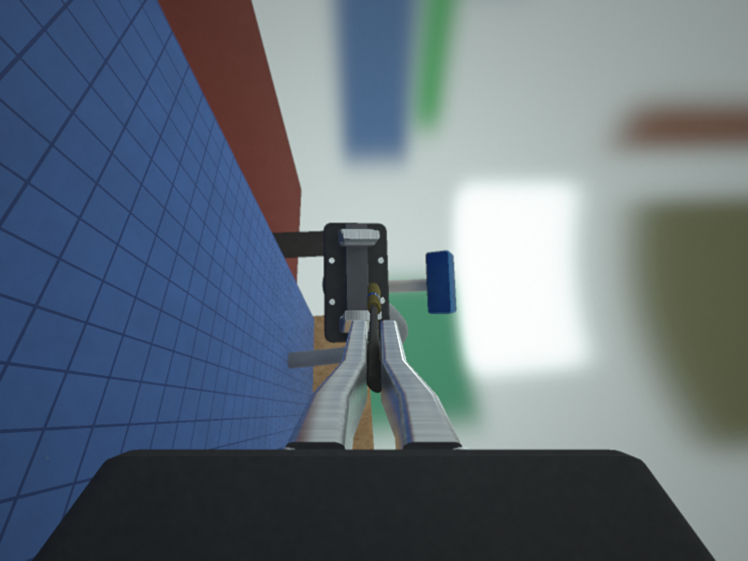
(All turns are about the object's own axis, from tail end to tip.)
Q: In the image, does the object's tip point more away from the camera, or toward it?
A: Away

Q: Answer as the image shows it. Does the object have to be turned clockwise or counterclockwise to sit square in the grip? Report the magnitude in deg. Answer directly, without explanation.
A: Clockwise, 19 degrees

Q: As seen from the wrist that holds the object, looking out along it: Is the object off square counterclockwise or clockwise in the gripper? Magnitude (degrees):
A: Counterclockwise, 19 degrees
